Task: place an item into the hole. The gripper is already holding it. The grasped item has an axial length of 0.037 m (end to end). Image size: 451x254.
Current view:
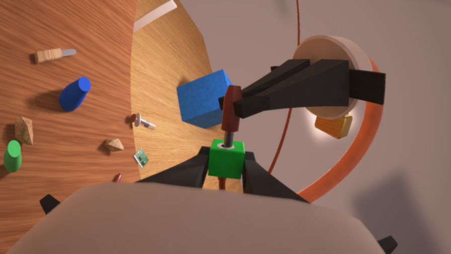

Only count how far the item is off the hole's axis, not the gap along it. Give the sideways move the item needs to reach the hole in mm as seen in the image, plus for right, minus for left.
-1.2 mm

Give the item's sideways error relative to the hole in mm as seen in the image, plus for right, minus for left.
+1.2 mm

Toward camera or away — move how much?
3.3 mm away from the camera.

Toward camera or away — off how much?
3.3 mm toward the camera.

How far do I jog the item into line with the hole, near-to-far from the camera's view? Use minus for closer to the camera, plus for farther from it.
+3.3 mm
